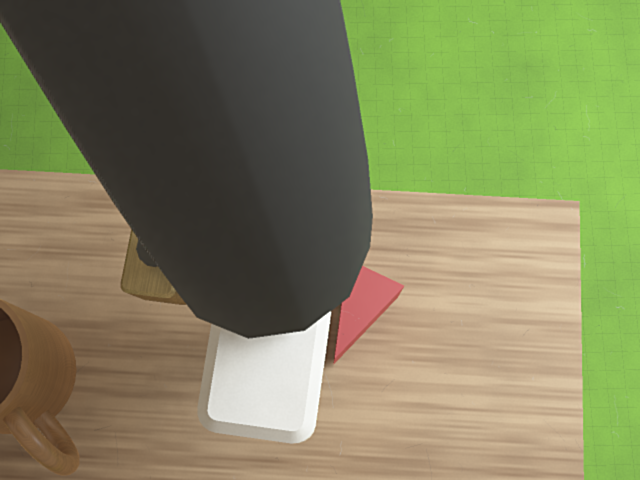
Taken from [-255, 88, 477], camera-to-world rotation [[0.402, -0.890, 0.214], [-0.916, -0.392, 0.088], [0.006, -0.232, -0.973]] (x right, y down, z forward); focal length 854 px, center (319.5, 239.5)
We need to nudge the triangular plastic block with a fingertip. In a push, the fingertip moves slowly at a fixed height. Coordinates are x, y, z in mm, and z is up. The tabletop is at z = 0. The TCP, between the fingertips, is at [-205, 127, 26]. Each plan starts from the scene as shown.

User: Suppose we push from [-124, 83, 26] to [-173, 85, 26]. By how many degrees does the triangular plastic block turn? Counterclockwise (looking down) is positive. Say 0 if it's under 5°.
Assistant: -17

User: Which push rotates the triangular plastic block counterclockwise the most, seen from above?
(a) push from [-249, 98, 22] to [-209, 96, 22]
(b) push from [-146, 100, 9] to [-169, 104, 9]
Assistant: (b)

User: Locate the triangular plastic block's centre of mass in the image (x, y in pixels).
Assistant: [360, 306]

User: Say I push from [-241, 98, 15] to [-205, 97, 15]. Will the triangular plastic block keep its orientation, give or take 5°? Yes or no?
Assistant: Yes

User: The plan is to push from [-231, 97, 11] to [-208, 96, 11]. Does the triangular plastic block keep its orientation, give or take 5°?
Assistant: Yes.
